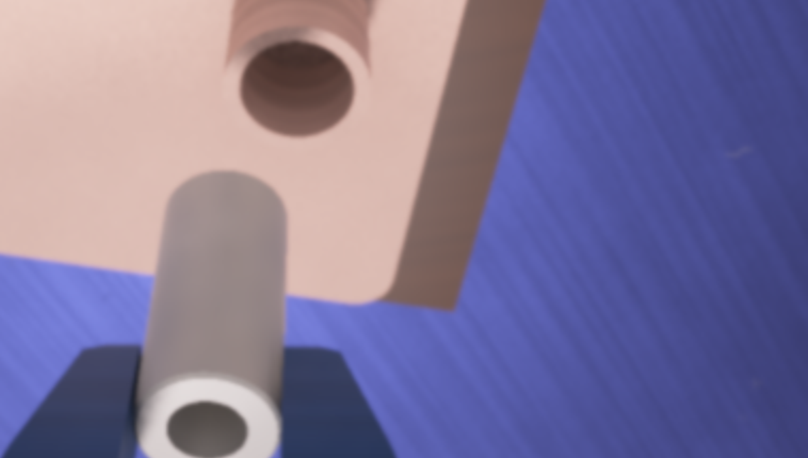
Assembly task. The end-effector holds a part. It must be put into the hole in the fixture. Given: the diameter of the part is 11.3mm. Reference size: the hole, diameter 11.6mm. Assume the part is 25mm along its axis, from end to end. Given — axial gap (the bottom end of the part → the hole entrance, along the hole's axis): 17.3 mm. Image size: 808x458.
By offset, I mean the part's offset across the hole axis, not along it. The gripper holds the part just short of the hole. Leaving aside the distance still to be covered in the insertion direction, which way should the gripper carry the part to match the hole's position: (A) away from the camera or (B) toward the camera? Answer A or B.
B
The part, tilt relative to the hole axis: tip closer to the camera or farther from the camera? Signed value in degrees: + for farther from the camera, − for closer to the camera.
0
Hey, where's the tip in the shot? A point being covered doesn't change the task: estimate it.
[225, 220]
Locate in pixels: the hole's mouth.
[297, 90]
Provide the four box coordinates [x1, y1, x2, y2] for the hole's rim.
[239, 40, 354, 137]
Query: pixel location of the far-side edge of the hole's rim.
[292, 137]
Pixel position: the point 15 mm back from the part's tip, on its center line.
[215, 336]
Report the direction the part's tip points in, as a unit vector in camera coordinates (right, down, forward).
[0.02, -0.49, 0.87]
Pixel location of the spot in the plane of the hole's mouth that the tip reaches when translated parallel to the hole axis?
[237, 112]
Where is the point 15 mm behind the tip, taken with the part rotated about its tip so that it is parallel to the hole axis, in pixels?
[213, 337]
